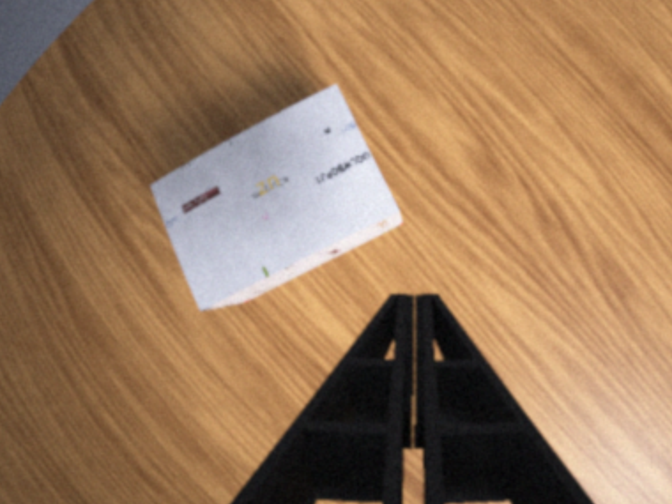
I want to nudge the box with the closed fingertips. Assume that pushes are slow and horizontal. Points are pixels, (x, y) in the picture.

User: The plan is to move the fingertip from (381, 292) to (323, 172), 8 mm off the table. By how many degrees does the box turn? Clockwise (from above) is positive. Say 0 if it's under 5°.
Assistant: -33
